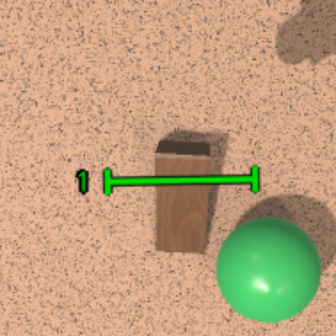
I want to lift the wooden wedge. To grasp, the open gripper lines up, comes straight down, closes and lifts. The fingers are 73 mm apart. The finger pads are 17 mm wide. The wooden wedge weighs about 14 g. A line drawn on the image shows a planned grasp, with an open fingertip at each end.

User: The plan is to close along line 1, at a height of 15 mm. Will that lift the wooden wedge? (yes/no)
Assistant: yes
